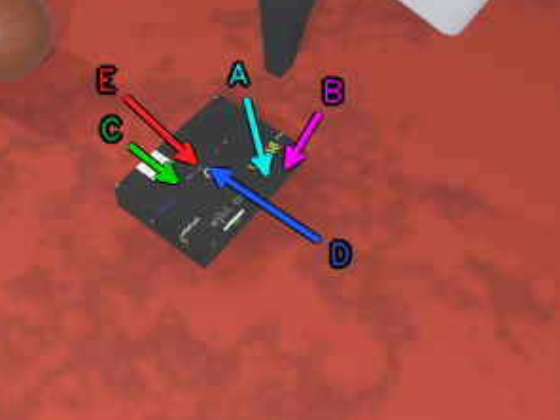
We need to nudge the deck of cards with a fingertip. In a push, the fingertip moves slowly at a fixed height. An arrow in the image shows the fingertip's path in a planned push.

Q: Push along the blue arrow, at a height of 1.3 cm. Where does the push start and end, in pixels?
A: From (317, 239) to (213, 170)

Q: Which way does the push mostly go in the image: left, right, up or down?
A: left

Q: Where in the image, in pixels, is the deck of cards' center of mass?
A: (212, 175)

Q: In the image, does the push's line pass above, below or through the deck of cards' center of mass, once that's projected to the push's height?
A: Through it

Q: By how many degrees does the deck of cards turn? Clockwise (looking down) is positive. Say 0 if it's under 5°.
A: 0
